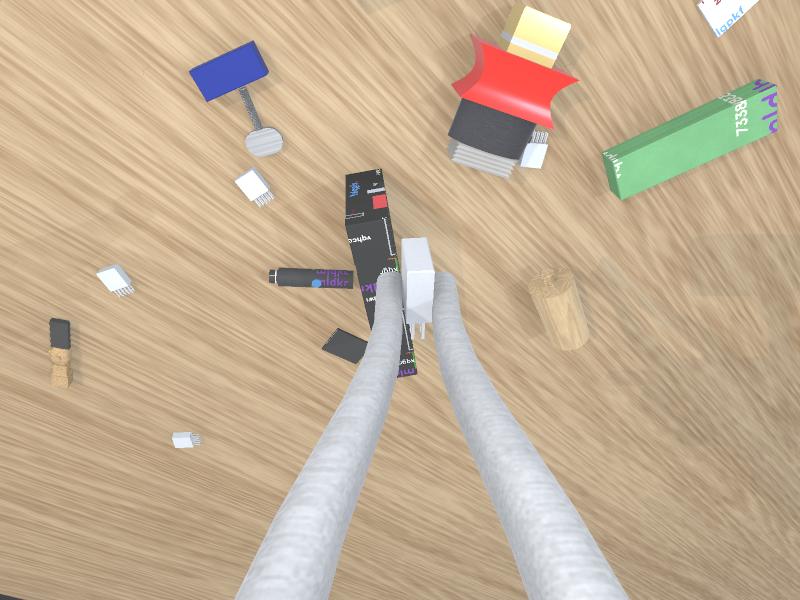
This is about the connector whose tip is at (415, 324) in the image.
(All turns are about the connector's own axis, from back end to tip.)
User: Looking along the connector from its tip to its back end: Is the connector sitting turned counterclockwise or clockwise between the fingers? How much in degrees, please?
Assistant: clockwise, 5°
